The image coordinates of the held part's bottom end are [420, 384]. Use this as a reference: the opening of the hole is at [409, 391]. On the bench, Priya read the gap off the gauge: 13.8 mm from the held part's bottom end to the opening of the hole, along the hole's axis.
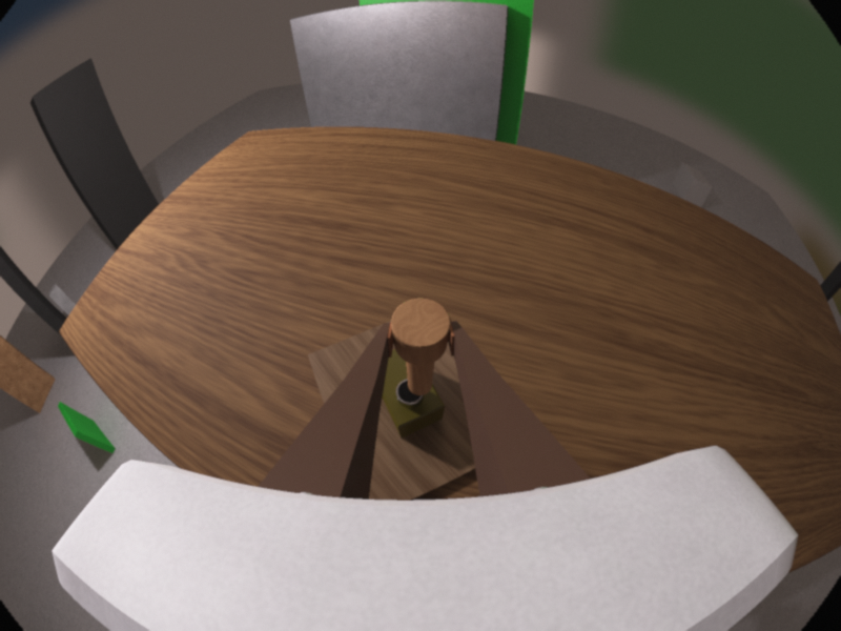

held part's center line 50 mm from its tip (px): [420, 349]
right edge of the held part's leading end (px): [432, 383]
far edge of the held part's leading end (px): [419, 373]
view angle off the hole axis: 21°
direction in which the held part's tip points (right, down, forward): [0.02, 0.58, 0.82]
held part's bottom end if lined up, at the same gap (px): [408, 384]
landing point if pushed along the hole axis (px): [420, 391]
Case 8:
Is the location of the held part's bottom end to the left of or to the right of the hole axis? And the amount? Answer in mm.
right, 7.6 mm
